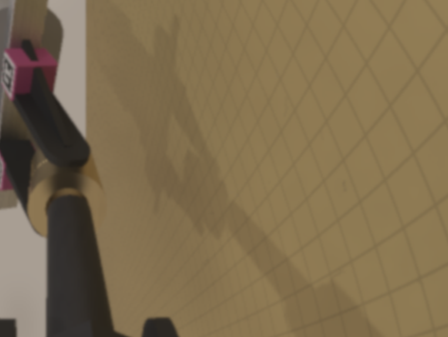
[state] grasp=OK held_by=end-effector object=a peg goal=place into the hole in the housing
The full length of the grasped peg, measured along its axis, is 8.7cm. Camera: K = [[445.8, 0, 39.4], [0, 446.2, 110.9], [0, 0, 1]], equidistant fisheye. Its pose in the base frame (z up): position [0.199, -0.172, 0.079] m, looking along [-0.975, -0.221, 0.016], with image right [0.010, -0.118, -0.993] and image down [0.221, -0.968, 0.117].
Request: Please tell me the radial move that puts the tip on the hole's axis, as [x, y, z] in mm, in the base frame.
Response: [0.0, -4.0, 0.4]
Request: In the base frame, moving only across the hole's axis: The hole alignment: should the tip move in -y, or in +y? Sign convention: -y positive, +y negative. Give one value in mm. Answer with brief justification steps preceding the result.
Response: Move right ≈ -0.4 mm, along [0.02, 0.00, -1.00]
Move away from the camera ≈ 4.0 mm, along [0.00, -1.00, 0.00]
y: -0.4 × 0.0 + 4.0 × -1.0 = -4.0 mm
Answer: 4.0
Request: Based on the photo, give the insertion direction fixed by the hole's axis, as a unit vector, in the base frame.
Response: [-1.00, 0.00, -0.02]
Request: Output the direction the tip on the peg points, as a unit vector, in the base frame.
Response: [-1.00, 0.00, -0.03]
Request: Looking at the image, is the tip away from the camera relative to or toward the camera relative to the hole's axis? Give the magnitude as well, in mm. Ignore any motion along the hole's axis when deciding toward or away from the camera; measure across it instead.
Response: 4.0 mm toward
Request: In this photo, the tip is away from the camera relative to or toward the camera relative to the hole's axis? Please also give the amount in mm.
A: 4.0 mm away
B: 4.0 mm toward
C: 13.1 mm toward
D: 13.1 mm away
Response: B
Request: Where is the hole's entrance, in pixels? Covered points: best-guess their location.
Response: (67, 209)
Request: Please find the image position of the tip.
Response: (69, 212)
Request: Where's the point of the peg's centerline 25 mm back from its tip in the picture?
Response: (72, 252)
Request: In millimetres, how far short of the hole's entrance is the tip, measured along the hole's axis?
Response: 11.1 mm
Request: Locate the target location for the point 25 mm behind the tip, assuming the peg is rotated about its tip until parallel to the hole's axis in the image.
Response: (73, 252)
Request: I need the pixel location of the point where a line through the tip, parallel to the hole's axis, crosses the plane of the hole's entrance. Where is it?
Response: (67, 198)
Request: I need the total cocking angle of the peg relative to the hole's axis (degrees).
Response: 0
